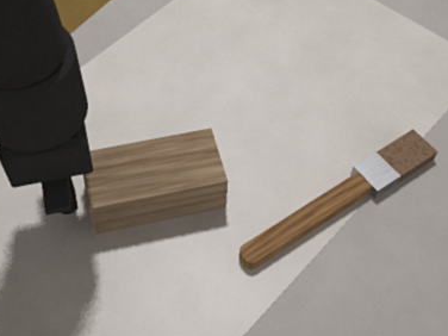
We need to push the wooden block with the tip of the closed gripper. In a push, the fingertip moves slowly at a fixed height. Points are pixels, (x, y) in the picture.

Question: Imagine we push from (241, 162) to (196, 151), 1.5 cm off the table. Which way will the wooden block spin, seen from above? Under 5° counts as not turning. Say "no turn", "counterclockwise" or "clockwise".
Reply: counterclockwise

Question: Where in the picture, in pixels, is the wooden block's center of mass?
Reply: (154, 180)

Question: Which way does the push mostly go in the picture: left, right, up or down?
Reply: left
